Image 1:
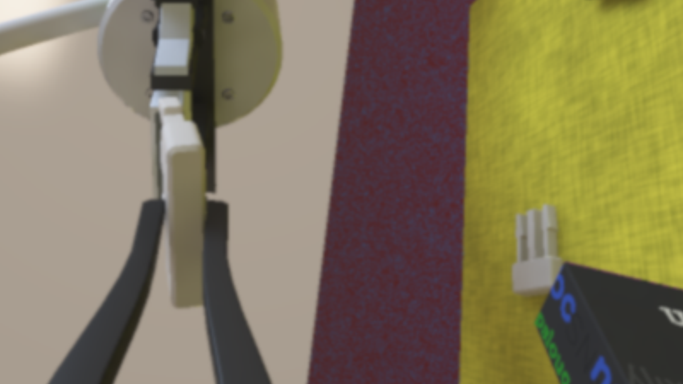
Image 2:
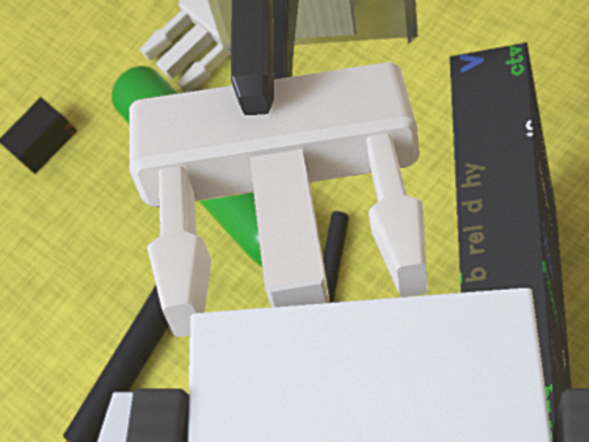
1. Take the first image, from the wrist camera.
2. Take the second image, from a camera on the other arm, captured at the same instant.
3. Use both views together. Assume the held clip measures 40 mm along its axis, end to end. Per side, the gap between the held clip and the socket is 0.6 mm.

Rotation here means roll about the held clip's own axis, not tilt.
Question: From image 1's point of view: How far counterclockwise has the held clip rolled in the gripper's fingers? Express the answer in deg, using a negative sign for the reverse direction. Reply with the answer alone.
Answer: 1
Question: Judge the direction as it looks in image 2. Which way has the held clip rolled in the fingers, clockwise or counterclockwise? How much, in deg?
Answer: 1° clockwise
